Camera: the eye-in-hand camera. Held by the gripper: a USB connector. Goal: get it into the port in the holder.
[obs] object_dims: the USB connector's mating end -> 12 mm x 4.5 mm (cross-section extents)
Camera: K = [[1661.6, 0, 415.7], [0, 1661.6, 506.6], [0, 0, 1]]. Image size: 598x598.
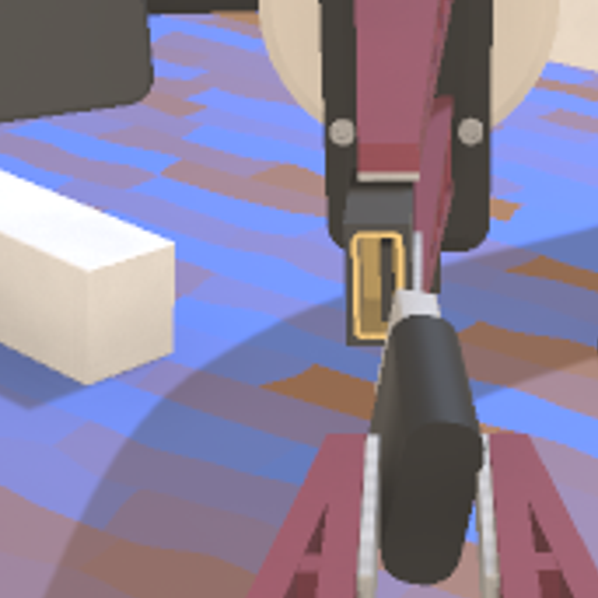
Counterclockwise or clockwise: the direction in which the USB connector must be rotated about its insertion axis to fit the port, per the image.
counterclockwise

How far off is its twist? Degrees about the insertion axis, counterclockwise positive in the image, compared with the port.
-12

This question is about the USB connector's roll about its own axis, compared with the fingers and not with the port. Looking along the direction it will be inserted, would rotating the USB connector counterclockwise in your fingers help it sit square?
Yes

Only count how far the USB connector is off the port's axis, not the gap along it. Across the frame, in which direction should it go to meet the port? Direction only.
left

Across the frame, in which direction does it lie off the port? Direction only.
right

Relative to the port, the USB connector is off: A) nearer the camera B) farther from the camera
A

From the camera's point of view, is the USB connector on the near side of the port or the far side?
The near side.

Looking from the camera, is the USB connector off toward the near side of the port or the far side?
Near side

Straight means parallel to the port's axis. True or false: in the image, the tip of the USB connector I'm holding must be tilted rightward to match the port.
True

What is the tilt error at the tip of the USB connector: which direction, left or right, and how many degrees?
Left, 5°
